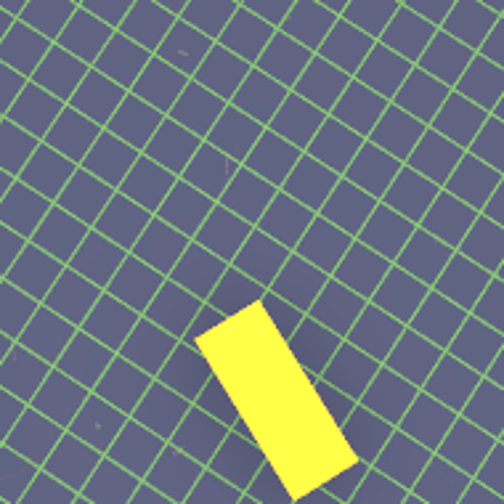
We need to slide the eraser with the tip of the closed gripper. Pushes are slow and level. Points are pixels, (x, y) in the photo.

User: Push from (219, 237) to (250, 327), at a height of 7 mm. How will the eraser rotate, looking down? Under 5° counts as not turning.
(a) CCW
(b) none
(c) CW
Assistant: b
